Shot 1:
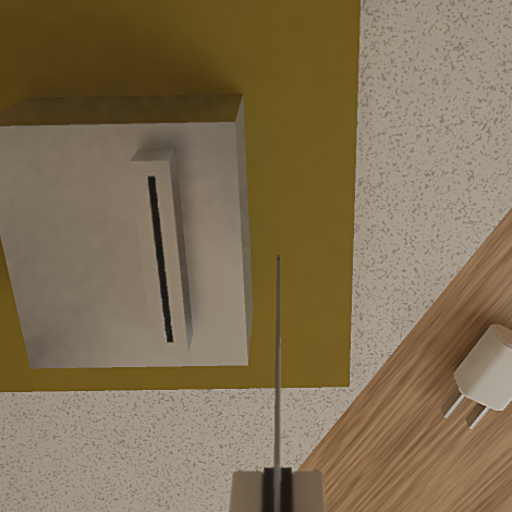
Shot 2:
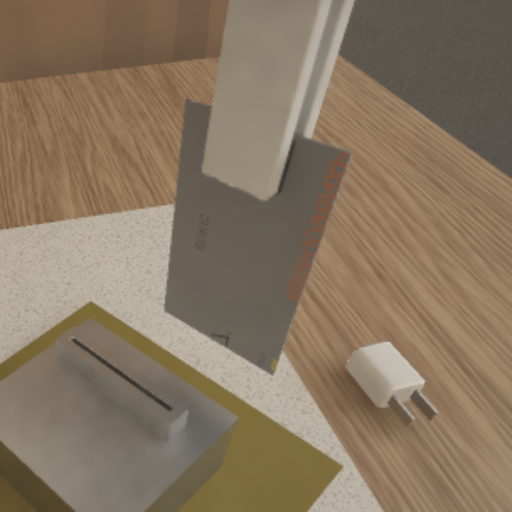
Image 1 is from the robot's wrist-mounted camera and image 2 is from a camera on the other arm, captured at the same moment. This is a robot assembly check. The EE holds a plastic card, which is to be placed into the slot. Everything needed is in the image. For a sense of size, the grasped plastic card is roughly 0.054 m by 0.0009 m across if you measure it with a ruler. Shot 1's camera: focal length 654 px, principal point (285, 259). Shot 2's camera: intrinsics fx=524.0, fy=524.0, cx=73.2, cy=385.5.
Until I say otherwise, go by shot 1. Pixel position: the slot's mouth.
(160, 264)
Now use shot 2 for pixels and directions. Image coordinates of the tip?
(215, 340)
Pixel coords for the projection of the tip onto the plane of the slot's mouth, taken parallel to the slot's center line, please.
(212, 353)
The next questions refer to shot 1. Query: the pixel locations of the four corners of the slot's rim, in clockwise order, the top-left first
(147, 177), (154, 177), (173, 341), (166, 341)
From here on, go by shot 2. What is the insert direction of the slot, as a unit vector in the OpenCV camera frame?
[0.04, 0.63, 0.78]
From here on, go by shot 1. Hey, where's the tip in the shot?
(278, 336)
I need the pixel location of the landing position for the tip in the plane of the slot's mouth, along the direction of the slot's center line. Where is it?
(278, 323)
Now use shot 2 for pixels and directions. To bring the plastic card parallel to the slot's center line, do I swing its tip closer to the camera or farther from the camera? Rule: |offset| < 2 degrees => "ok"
ok
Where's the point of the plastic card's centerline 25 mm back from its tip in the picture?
(225, 292)
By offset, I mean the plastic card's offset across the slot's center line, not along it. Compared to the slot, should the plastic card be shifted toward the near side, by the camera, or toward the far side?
Toward the near side, 17 mm.
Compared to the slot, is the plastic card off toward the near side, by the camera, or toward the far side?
Toward the far side, 17 mm.
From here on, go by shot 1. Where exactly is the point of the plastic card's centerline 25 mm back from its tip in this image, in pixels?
(278, 384)
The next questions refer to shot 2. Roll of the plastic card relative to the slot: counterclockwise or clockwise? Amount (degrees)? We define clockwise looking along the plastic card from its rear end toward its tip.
1 degree clockwise
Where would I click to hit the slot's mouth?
(118, 371)
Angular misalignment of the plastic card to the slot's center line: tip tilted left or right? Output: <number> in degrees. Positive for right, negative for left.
1
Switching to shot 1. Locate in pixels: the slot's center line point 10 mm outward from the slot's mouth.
(154, 280)
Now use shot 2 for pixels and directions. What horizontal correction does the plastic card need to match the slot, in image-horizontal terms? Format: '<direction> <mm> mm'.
left 37 mm
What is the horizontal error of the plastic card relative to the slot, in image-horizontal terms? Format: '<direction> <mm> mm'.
right 37 mm
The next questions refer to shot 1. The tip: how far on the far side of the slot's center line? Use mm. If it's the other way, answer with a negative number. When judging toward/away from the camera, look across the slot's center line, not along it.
13
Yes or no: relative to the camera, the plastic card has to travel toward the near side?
Yes
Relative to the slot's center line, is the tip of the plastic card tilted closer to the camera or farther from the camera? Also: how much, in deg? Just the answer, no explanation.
2 degrees farther
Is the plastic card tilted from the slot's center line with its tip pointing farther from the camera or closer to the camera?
Farther
